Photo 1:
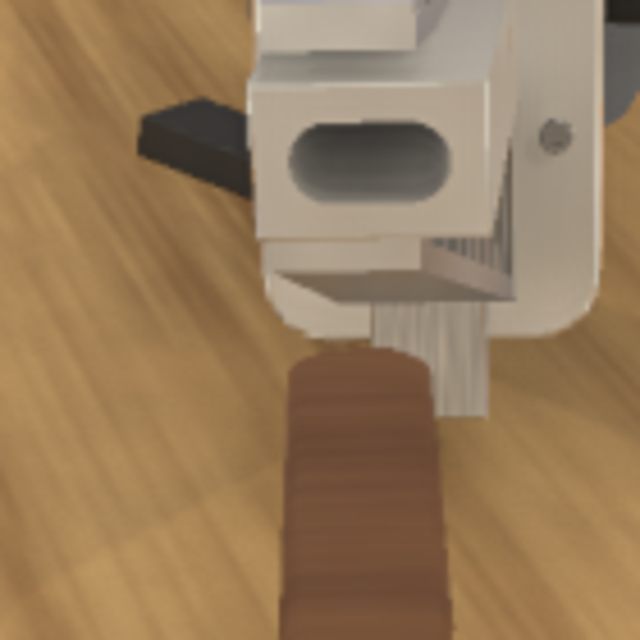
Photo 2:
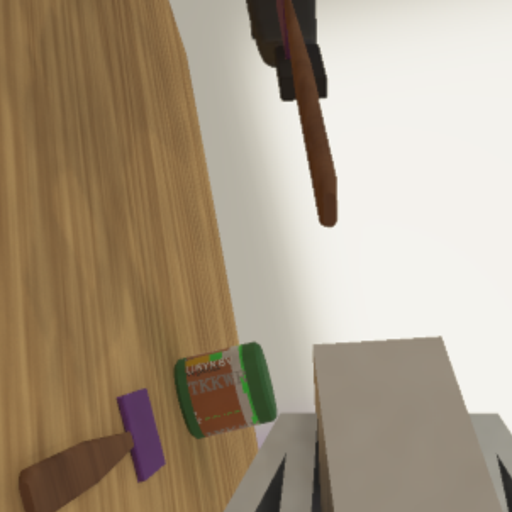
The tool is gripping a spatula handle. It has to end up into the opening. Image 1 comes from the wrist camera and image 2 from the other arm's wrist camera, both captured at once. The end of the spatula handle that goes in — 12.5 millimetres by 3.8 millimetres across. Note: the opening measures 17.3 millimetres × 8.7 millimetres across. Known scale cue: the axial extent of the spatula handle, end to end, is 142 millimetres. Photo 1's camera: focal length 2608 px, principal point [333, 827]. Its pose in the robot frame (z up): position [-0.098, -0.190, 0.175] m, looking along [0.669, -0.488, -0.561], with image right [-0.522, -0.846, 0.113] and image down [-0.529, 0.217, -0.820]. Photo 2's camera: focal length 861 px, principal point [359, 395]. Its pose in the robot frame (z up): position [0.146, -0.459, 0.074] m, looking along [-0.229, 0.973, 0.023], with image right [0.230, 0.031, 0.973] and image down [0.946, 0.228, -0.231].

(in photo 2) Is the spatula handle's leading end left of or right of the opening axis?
Left
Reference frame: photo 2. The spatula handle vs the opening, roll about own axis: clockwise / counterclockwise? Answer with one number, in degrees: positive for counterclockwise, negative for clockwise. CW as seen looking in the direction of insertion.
-1
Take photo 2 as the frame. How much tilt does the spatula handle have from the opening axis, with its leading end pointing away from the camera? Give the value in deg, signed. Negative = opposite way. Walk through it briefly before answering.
Leading end at [329, 210]
50 mm back along its center line: [305, 90]
If it were straight, that would be at [310, 115]
The difference has a component of 25.5 px toward the camera
At about 4.38 px/mm, that's 25.5 / 4.38 = 5.8 mm
Its back end leans asin(5.8 / 50) = 7° that way, so its leading end points away from the camera
Answer: 7
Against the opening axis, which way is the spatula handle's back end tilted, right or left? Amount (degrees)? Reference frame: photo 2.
0 degrees
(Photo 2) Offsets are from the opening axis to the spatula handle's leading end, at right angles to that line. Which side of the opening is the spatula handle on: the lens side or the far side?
the lens side
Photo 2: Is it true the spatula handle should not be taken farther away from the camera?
No
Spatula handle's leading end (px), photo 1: [358, 360]
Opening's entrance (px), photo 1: [369, 162]
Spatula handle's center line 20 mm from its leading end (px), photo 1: [361, 453]
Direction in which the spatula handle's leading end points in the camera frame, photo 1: [0.00, -0.53, 0.85]
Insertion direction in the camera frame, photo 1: [0.11, -0.51, 0.85]
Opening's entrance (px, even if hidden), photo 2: [376, 415]
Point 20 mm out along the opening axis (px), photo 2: [359, 334]
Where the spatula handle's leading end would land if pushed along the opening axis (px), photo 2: [366, 389]
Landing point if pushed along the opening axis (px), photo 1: [412, 175]
